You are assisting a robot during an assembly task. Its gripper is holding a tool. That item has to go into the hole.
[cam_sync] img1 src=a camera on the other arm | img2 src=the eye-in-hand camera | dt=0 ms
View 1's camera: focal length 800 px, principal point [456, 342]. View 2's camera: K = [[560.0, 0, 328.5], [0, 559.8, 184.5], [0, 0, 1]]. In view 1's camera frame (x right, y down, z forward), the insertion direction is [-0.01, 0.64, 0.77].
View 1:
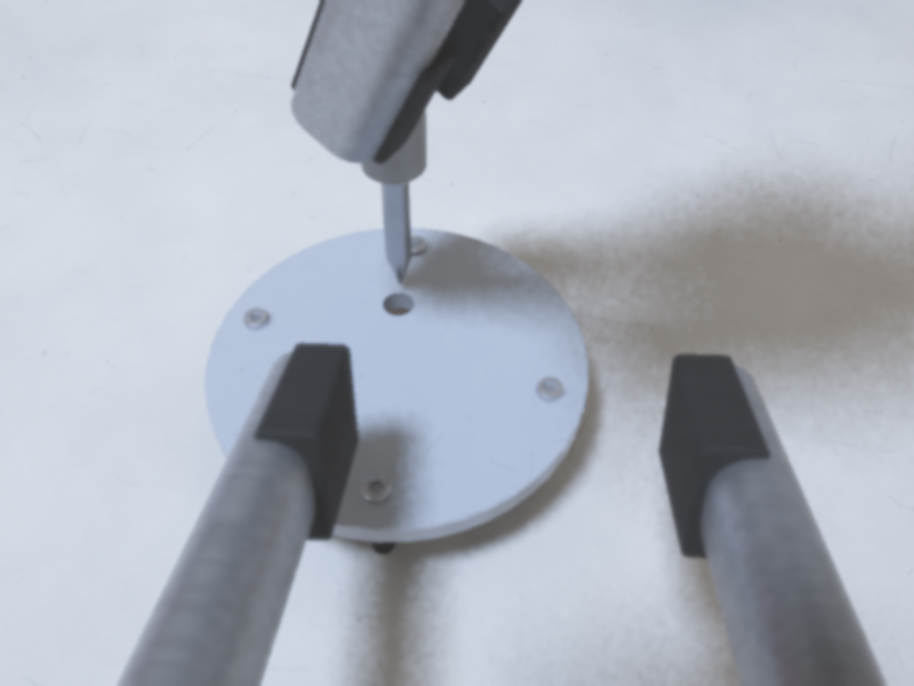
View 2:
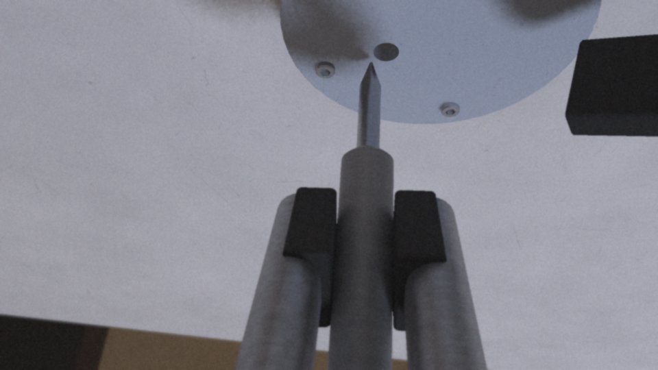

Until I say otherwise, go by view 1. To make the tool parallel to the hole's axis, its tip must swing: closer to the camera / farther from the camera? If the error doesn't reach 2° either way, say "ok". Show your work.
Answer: Tip at [400, 282]
30 mm back along its center line: [394, 177]
If it were straight, that would be at [393, 178]
The difference has a component of 0.6 px farther from the camera
At about 3.21 px/mm, that's 0.6 / 3.21 = 0.2 mm
Its back end leans asin(0.2 / 30) = 0° that way
So: ok

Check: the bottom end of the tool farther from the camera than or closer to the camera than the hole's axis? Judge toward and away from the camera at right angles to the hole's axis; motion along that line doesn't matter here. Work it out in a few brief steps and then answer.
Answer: View 1: tip at [400, 282], hole at [398, 304]
View 2: tip at [371, 63], hole at [386, 52]
Let g be the gap along the axis, d the offset away from view 1's camera, and s the offset to the right in view 1
s ≈ 0.7 mm
In view 1 it looks 4.8 mm out along the axis: 0.67 g + 0.74 d = 4.8
In view 2 it looks -4.2 mm across the axis (right is positive): -0.82 d - 0.57 s = -4.2
Solving: g = 2.0 mm, d = 4.6 mm
So: farther

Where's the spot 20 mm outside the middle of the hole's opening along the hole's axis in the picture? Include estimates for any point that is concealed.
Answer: [394, 239]

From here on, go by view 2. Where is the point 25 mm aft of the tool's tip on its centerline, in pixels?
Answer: [368, 135]

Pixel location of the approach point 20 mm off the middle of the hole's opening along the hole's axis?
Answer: [385, 108]

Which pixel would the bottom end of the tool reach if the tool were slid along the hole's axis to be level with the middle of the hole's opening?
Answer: [371, 57]

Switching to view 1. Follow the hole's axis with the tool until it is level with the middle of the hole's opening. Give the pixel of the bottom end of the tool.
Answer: [400, 289]

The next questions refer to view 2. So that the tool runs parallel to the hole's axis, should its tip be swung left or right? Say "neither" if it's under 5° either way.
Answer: neither

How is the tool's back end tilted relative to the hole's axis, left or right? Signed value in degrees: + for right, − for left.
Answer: 0

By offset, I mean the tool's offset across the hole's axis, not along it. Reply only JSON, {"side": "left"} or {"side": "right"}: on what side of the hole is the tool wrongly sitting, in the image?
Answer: {"side": "left"}
